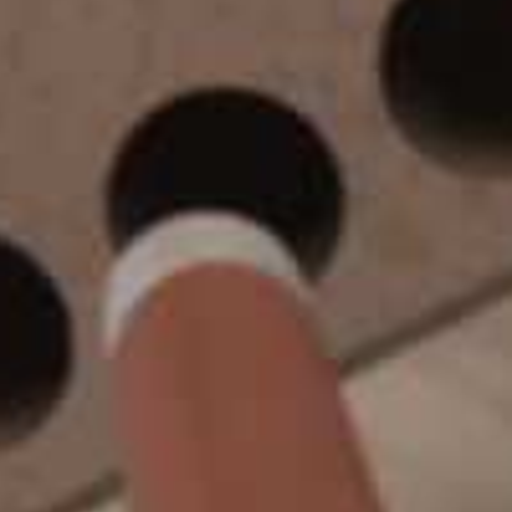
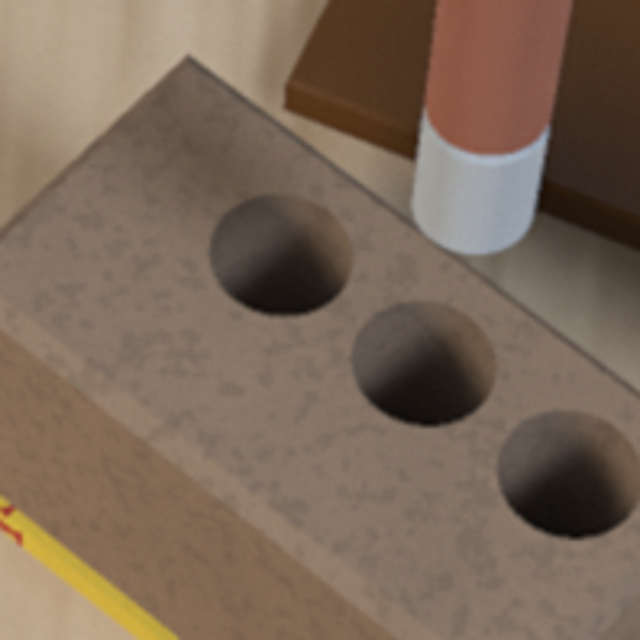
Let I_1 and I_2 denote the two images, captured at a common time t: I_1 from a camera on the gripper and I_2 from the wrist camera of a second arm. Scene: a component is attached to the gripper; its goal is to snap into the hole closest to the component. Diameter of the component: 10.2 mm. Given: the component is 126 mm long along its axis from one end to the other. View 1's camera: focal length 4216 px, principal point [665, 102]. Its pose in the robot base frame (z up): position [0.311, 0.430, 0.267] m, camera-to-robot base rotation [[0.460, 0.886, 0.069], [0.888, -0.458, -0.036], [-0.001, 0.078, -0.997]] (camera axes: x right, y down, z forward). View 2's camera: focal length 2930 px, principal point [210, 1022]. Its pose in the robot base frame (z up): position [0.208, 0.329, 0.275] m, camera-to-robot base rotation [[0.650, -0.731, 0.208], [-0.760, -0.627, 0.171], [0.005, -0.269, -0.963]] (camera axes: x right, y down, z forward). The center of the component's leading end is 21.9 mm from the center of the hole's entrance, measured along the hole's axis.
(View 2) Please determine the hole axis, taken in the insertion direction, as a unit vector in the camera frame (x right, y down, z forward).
[-0.06, 0.33, 0.94]

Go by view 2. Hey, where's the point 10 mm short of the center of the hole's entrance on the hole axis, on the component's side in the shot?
[439, 301]

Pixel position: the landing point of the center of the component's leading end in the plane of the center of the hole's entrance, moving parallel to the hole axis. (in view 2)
[436, 356]

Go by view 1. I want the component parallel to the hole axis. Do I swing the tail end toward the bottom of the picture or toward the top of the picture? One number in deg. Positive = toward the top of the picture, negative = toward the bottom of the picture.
0

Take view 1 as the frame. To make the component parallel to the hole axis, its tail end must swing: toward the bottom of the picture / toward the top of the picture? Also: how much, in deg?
0°

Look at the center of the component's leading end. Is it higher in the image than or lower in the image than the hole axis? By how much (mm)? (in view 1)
lower, 1.4 mm

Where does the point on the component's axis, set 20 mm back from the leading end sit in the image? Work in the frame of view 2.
[498, 40]

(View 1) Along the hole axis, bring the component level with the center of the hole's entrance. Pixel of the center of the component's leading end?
[231, 228]

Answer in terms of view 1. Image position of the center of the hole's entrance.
[225, 204]

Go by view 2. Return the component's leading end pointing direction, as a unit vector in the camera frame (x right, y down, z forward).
[-0.03, 0.44, 0.90]

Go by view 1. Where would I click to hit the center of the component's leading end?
[205, 309]

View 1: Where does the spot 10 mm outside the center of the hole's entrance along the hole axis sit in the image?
[213, 238]

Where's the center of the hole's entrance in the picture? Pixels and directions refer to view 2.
[424, 363]

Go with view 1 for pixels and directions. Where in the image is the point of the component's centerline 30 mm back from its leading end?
[239, 454]

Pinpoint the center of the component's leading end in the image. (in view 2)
[471, 214]

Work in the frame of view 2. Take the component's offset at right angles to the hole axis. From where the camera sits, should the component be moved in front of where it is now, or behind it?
in front

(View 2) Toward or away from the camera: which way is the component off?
Away from the camera
